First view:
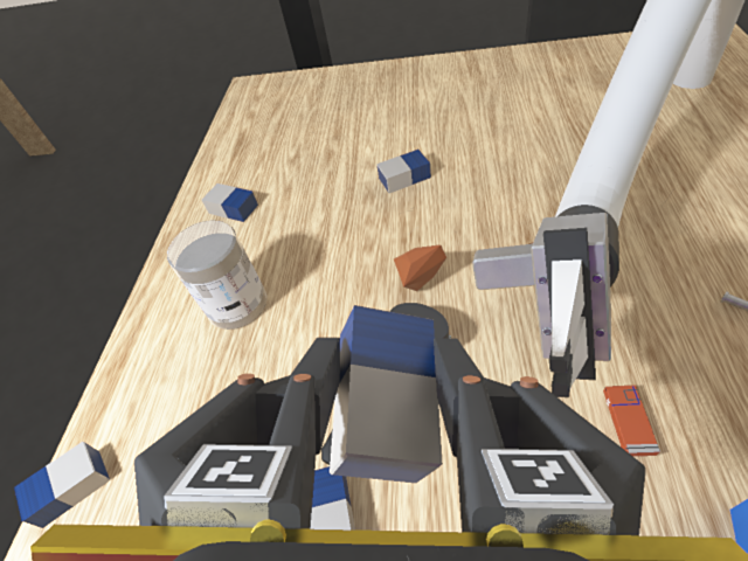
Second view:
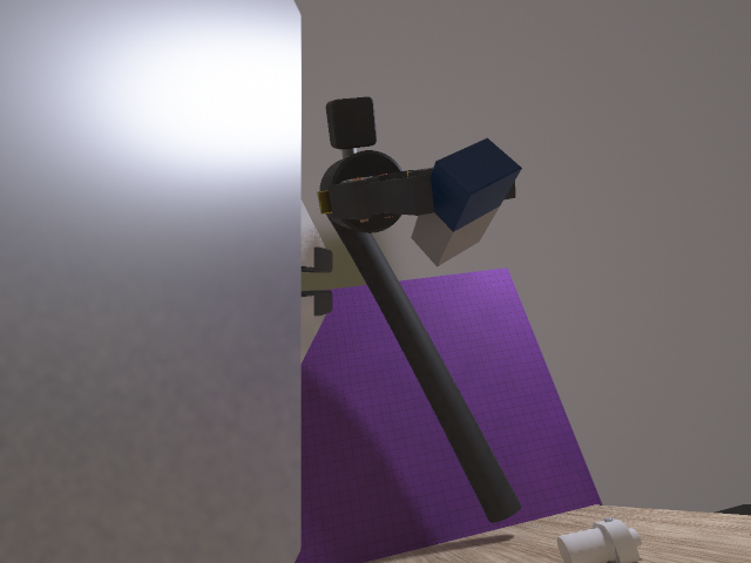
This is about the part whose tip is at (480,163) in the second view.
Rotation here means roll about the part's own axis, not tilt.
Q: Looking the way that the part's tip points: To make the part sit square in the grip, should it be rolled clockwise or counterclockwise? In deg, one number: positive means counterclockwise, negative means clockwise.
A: 18

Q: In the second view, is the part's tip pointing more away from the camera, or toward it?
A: Toward
